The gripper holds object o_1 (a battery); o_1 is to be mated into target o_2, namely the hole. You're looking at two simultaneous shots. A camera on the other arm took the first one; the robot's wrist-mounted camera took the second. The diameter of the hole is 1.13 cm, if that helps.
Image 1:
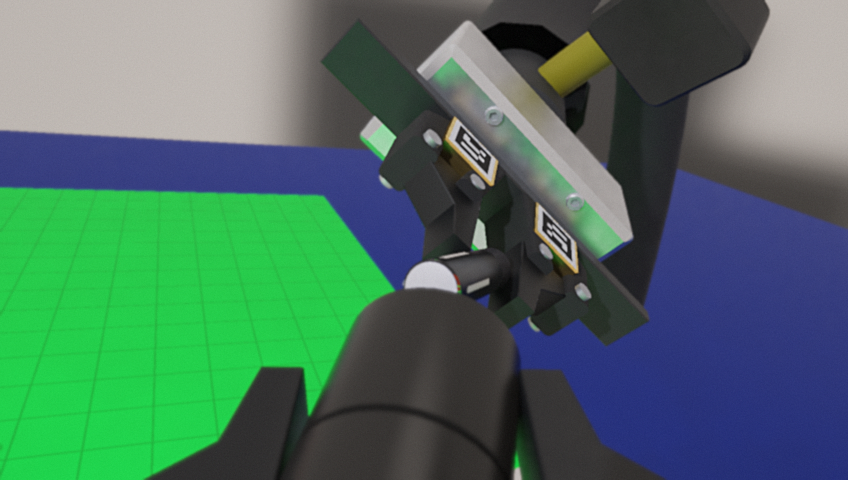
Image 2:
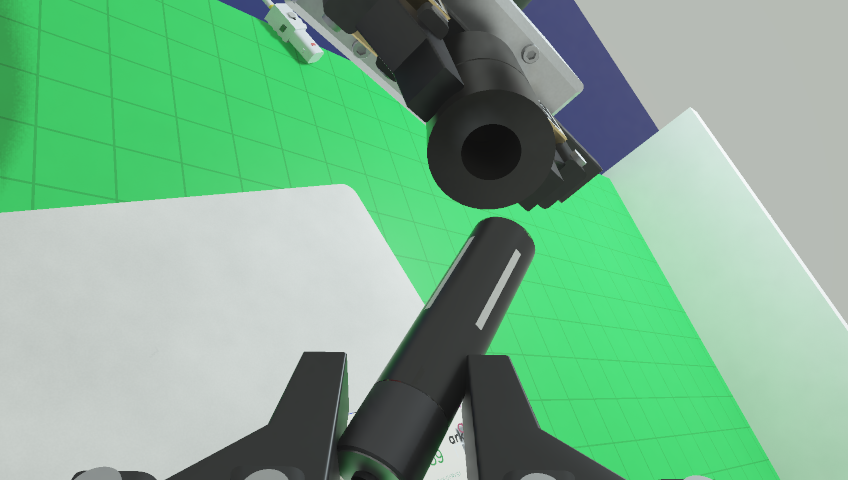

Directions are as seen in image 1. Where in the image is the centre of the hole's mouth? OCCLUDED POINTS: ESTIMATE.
[432, 361]

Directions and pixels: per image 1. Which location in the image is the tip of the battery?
[430, 289]

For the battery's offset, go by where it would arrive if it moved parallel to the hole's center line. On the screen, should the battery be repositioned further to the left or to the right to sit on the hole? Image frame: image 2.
It should be repositioned further to the right.

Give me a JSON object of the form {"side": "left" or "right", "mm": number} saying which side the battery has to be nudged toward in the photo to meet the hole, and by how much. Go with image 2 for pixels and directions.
{"side": "right", "mm": 1.5}

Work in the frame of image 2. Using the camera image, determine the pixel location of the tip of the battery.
[504, 242]

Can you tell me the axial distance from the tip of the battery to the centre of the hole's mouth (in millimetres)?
23.2 mm

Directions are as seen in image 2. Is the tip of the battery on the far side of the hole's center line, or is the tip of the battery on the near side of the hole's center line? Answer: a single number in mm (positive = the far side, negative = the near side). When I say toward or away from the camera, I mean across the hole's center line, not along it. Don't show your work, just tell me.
5.5

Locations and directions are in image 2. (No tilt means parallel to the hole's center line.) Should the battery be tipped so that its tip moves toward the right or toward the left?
Its tip should move toward the left.

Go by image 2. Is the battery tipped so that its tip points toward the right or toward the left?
Its tip points toward the right.

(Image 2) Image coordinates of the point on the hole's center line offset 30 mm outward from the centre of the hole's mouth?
[512, 232]

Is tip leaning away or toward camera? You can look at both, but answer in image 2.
toward

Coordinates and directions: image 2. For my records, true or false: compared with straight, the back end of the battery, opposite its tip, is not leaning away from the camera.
False

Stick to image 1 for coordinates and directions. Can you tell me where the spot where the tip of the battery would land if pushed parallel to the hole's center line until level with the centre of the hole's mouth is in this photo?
[403, 379]

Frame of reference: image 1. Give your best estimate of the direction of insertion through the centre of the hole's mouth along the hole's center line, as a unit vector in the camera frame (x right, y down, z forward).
[-0.18, 0.48, -0.86]

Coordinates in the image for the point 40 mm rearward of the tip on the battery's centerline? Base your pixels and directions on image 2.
[386, 449]

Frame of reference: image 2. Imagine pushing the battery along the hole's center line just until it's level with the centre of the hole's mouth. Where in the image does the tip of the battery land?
[489, 180]

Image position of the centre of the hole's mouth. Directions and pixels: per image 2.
[491, 152]

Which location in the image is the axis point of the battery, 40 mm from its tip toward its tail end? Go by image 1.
[485, 270]

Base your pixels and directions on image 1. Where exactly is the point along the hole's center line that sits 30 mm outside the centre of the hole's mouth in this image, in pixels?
[459, 252]
